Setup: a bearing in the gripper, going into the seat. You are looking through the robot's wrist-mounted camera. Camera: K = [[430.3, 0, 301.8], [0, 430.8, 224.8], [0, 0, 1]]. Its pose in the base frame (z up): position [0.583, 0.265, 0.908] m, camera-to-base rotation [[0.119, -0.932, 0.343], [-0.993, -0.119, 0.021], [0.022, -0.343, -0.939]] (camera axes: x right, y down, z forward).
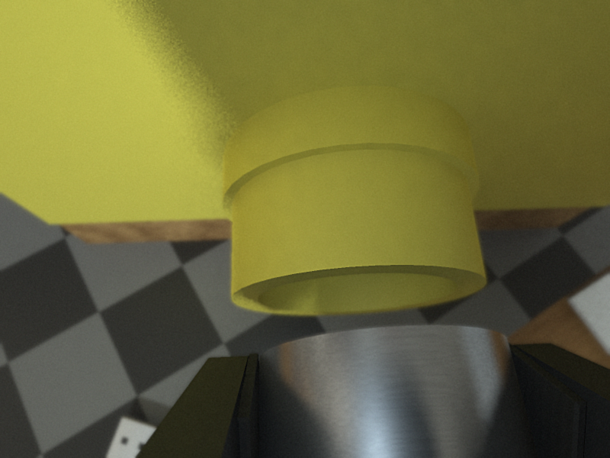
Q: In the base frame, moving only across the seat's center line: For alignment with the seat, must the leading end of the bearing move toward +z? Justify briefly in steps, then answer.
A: Move to the right ≈ -3.1 mm, along [0.16, -0.97, 0.17]
Move away from the viewer ≈ 13.5 mm, along [0.03, -0.17, -0.99]
z: -3.1 × 0.17 + 13.5 × -0.99 = -13.9 mm
So: no
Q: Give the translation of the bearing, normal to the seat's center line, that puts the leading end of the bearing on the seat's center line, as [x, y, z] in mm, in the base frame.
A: [-0.1, 0.8, -13.9]
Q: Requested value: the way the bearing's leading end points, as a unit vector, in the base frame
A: [0.98, 0.16, -0.12]
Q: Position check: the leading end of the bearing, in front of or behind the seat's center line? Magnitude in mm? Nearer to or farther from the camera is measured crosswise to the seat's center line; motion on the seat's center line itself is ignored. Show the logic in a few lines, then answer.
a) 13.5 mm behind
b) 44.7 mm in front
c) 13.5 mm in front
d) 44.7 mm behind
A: Leading end at [379, 354], seat at [355, 296]
Gap along the axis ≈ 11.8 mm
Pushed straight in, it lands at [371, 280]
Its miss has a component of 14.4 px toward the viewer
Scale that way ≈ 1.07 px/mm
Offset = 14.4 / 1.07 = 13.5 mm
So: c
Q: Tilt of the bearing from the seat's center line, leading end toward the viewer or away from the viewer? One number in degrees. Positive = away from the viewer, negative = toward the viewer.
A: 7
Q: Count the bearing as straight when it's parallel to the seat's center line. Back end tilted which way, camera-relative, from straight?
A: Toward the camera.
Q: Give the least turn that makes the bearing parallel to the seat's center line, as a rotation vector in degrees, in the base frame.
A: [1, -7, 0]
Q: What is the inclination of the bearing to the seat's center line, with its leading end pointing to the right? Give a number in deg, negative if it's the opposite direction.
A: -1
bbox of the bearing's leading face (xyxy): [259, 324, 507, 373]
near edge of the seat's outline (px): [351, 274]
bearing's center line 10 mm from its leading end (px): [387, 424]
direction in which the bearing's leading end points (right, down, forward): [-0.04, -0.89, 0.45]
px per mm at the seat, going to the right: 5.1
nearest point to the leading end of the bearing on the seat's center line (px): [360, 359]
